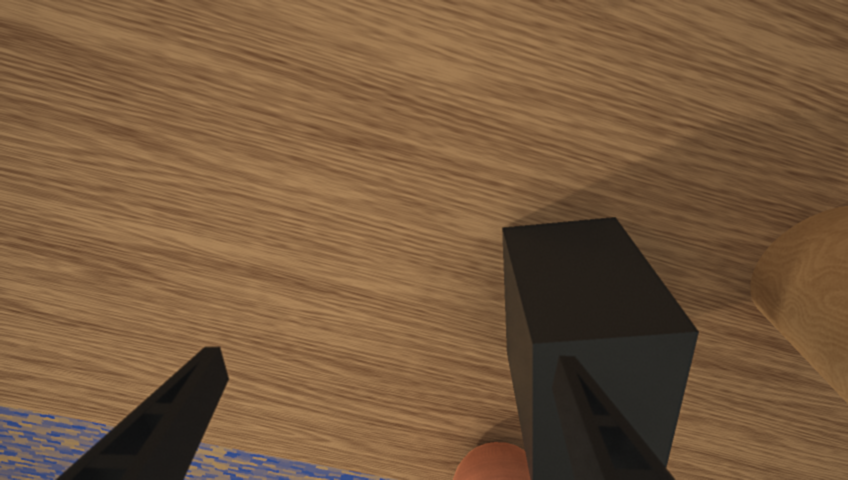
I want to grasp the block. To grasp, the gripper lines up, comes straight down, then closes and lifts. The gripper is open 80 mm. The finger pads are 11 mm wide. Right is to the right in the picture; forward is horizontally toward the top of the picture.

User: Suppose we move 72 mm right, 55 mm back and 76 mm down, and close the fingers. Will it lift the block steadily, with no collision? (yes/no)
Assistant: yes
